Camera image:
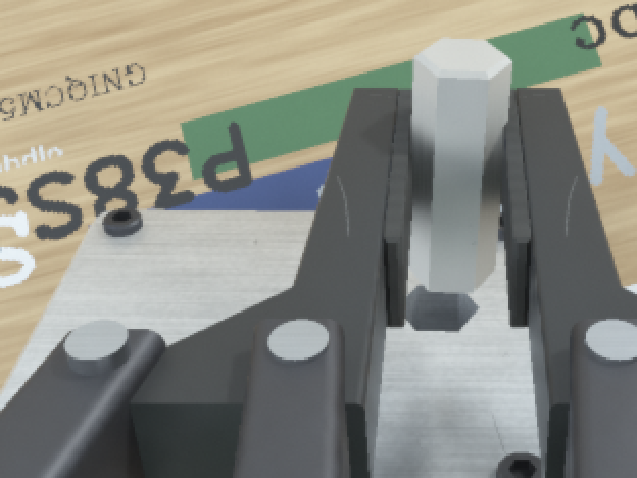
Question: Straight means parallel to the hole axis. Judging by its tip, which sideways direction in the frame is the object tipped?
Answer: Left
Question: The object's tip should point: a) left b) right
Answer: b
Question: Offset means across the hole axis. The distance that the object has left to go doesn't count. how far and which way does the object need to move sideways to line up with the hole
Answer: 1.6 mm left
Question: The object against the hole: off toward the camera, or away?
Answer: toward the camera
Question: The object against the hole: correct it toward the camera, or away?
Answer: away
